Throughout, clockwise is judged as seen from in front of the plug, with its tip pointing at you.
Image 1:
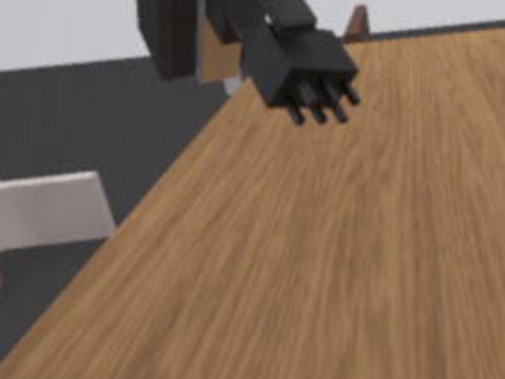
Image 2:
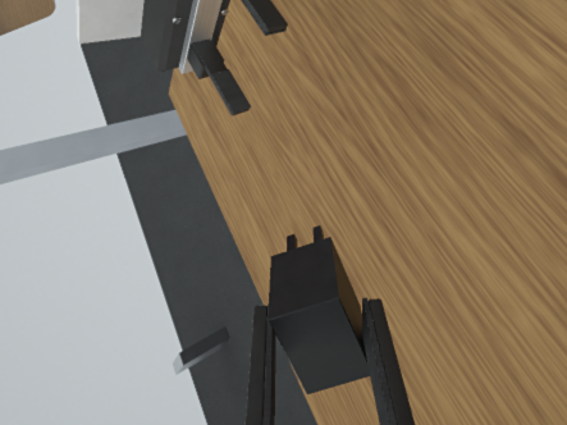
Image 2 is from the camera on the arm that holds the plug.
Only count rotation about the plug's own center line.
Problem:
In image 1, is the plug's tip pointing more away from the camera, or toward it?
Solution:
Toward
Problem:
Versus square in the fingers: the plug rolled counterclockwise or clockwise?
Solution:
Clockwise
